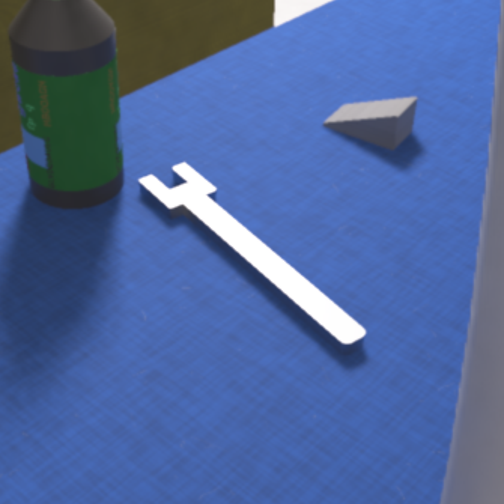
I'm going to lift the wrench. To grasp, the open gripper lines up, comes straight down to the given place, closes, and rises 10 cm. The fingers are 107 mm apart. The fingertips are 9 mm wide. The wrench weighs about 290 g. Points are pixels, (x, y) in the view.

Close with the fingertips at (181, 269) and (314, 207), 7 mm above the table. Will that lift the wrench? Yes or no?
Yes
